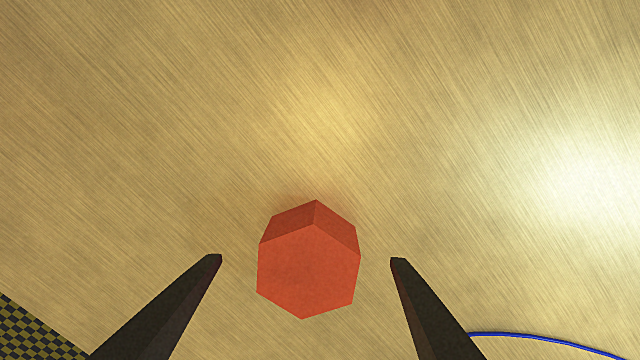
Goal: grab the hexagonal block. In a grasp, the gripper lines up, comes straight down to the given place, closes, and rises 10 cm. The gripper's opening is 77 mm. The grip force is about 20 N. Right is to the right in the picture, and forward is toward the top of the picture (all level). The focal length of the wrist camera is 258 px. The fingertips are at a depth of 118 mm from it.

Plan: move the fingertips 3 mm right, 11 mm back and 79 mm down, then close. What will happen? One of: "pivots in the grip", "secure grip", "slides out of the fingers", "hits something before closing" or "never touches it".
slides out of the fingers

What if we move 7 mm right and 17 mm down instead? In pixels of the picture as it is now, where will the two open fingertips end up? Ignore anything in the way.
[248, 238] and [397, 241]

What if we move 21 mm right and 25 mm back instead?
[271, 301] and [430, 305]

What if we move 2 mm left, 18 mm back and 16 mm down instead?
[233, 267] and [376, 270]

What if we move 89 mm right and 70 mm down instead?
[384, 201] and [496, 202]

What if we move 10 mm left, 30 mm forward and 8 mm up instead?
[180, 206] and [376, 208]

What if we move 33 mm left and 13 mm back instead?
[156, 279] and [316, 283]

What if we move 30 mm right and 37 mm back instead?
[288, 321] and [443, 326]

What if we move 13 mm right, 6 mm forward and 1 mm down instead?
[248, 245] and [419, 248]
